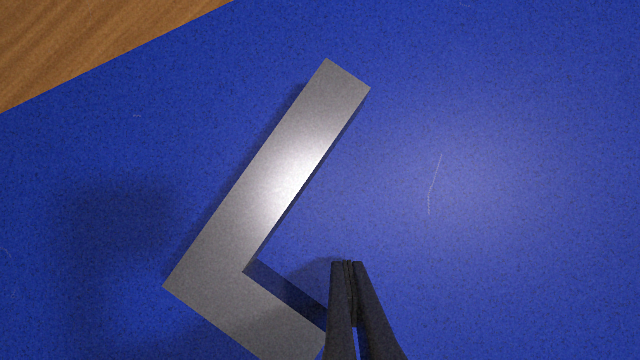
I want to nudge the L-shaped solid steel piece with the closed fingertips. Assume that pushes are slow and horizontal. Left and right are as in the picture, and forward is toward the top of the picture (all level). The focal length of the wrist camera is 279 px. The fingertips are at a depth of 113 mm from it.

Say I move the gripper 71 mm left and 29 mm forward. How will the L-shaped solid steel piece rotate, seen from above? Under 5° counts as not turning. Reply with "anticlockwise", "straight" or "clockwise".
clockwise

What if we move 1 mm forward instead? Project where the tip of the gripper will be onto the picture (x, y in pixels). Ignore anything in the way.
[346, 268]
